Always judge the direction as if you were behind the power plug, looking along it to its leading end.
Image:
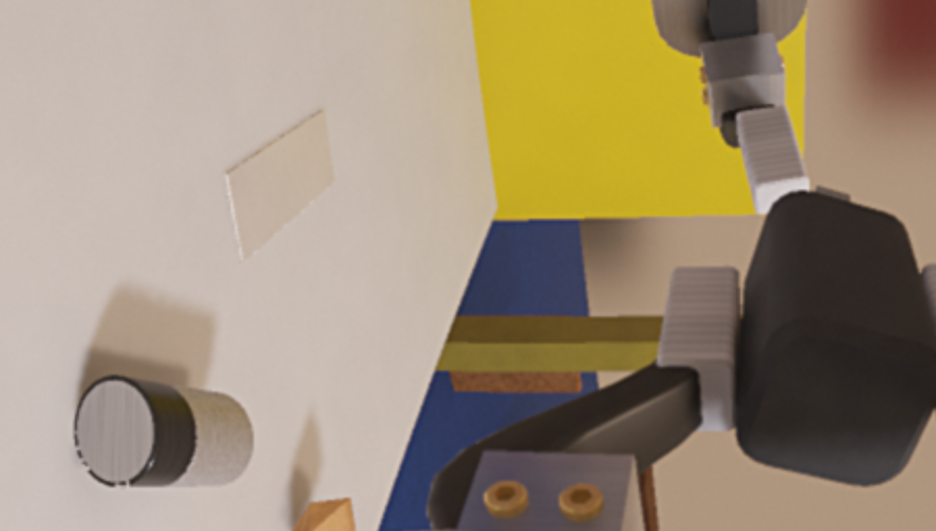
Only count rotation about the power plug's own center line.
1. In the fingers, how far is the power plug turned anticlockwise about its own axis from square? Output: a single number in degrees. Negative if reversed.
-18
